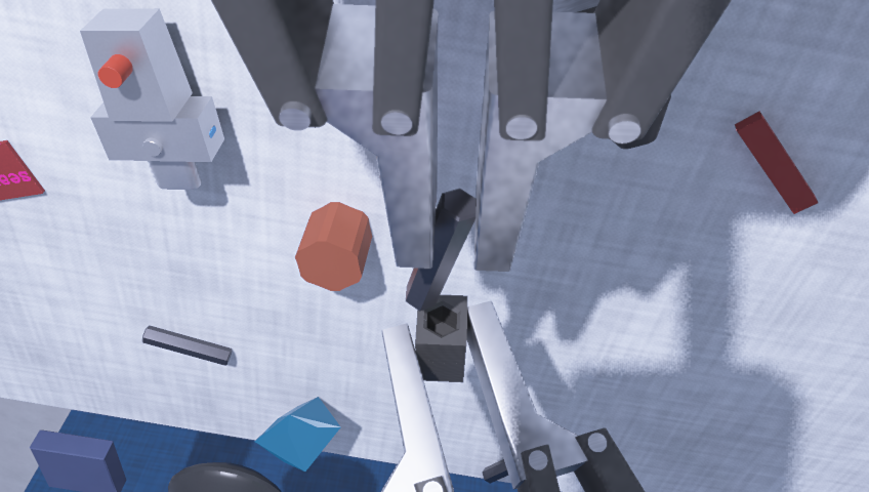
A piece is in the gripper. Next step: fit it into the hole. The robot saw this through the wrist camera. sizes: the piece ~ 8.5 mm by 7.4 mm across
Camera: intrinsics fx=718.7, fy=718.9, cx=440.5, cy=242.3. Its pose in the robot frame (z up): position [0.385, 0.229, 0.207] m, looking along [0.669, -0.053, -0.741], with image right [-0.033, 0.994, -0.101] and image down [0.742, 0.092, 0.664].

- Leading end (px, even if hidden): (420,297)
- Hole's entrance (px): (442,319)
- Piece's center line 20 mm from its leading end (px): (438,254)
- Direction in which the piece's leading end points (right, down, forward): [-0.22, 0.53, 0.81]
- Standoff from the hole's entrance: 12.6 mm
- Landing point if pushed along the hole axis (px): (421,320)

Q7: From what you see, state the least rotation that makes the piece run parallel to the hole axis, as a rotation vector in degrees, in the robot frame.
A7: [3, 1, 12]

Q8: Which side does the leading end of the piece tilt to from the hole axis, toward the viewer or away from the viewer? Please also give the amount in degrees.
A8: 0°

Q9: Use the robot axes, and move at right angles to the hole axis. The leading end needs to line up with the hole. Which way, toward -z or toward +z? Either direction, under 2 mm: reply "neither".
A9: neither

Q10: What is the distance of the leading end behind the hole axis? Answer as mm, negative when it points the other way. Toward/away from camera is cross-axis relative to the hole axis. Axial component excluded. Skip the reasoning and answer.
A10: -0.5

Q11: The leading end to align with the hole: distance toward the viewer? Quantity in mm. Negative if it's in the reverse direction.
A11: -0.5

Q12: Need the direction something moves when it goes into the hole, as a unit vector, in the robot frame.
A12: [0.97, 0.00, -0.25]

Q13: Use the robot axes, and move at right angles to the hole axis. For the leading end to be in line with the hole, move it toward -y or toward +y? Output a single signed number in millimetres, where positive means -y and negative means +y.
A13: -5.3
